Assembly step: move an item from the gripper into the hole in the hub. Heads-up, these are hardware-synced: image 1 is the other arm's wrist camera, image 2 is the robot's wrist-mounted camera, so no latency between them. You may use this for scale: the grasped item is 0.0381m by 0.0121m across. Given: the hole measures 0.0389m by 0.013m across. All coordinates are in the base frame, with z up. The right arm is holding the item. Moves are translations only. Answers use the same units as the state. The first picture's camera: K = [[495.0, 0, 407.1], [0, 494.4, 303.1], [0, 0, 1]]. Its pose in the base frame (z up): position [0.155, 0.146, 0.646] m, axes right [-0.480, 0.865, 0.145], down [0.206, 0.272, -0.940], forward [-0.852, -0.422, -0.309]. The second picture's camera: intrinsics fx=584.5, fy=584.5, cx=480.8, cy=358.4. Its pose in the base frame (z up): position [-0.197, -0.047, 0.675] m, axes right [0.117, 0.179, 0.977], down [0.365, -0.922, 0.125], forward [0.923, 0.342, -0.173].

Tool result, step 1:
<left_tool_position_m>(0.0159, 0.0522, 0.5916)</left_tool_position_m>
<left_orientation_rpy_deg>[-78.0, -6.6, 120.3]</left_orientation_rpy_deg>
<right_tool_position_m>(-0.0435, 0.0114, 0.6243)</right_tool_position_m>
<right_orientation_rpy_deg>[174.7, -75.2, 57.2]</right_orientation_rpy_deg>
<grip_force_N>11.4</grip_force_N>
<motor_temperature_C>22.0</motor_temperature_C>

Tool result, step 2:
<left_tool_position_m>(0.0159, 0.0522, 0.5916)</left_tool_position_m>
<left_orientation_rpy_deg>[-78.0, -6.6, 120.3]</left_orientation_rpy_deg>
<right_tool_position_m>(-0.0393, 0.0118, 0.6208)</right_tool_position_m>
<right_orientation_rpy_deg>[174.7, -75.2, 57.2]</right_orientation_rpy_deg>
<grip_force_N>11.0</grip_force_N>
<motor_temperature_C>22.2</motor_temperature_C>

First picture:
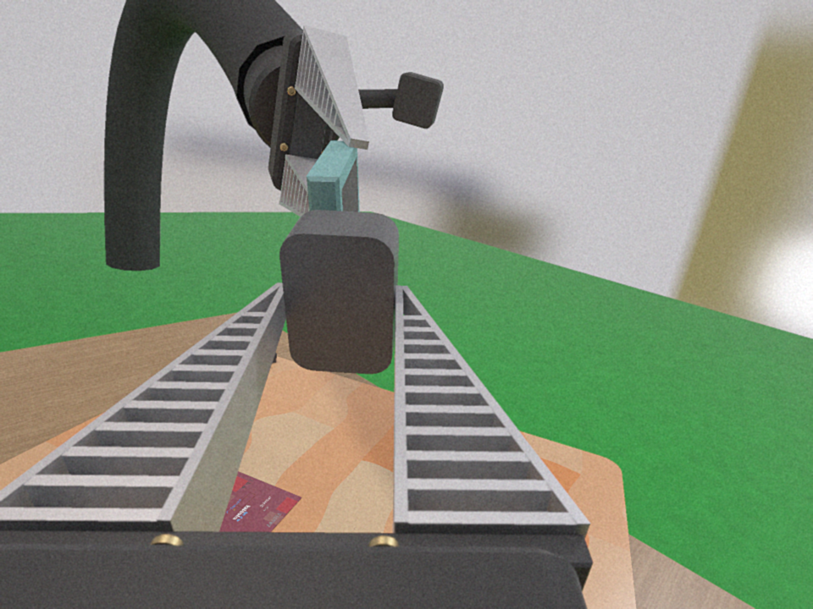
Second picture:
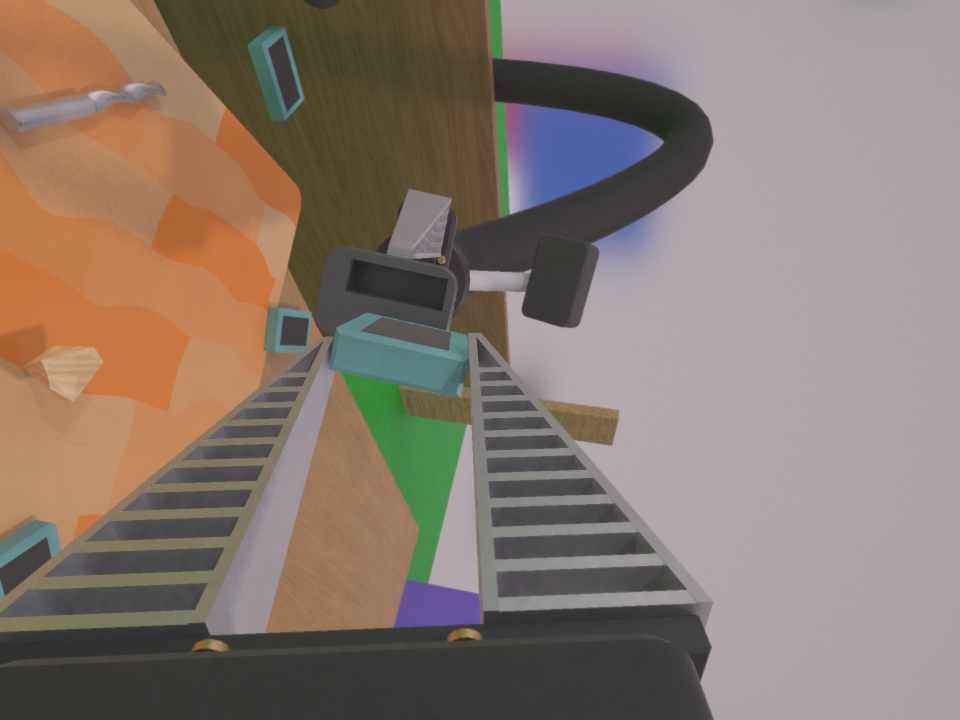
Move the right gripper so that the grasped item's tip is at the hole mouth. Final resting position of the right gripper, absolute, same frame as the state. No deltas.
(-0.0386, 0.0339, 0.6084)
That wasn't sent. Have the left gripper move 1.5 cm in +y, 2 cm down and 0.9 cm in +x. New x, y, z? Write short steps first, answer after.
Now at (0.0159, 0.0522, 0.5916)
Move by (0.0090, 0.0150, -0.0200)
x: 0.0159 + 0.0090 = 0.0249
y: 0.0522 + 0.0150 = 0.0672
z: 0.5916 - 0.0200 = 0.5716
Answer: (0.0249, 0.0672, 0.5716)
